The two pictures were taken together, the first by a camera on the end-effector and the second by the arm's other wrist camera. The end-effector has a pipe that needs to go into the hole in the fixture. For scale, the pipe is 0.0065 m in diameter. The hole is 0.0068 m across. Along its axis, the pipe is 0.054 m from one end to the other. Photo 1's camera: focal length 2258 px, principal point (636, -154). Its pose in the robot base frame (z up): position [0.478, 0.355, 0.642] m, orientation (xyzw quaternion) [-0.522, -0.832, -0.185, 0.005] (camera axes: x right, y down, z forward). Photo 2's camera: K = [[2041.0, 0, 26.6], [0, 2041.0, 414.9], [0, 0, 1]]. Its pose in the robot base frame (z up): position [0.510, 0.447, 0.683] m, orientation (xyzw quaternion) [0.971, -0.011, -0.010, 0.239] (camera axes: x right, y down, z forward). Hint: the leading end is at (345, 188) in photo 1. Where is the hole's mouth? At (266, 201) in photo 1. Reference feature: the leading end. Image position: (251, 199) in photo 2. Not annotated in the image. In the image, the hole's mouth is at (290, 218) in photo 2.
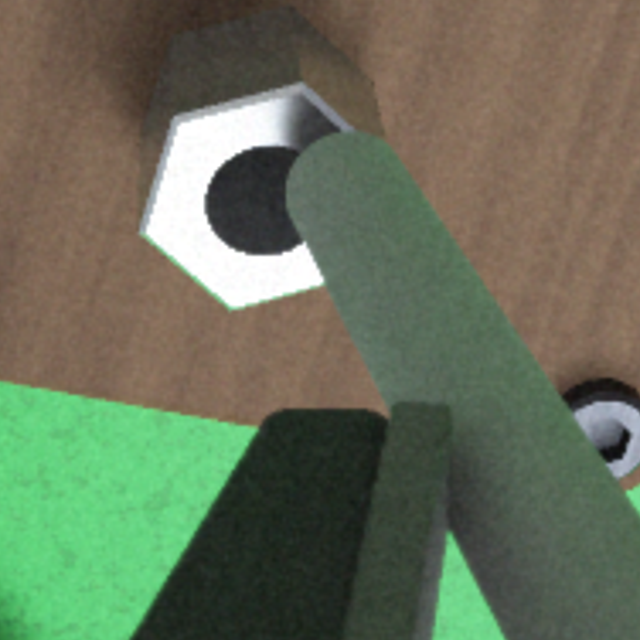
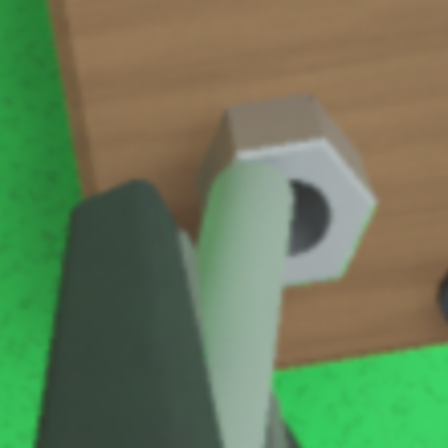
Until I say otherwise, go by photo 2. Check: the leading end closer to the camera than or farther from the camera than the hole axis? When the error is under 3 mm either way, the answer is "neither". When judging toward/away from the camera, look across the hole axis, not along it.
Closer
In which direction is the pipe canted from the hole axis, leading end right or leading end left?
Right
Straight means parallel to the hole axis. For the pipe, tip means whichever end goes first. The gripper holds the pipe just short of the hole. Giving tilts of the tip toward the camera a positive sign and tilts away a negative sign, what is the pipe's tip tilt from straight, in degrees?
-6°
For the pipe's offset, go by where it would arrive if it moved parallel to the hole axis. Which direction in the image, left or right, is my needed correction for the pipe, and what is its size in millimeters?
Right, 2.7 mm
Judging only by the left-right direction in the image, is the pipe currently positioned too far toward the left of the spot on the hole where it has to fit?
Yes
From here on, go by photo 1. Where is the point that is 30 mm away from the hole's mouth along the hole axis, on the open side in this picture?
(301, 520)
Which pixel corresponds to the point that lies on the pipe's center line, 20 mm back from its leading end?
(435, 341)
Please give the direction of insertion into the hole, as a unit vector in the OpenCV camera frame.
[-0.20, -0.30, 0.93]
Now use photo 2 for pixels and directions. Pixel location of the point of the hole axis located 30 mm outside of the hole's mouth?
(333, 384)
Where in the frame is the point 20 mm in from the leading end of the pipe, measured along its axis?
(235, 285)
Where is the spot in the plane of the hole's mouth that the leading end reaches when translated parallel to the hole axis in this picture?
(248, 186)
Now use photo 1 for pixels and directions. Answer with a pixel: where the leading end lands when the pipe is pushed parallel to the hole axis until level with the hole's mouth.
(341, 165)
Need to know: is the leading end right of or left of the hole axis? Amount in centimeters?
0.43 cm right
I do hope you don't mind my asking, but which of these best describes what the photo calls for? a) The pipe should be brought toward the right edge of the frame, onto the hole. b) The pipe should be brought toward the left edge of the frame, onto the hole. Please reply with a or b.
b
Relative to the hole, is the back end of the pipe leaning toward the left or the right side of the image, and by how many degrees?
Toward the right side, 8 degrees
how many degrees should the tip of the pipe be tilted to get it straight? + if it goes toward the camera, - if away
+5°
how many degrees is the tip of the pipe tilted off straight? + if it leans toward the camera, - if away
-5°
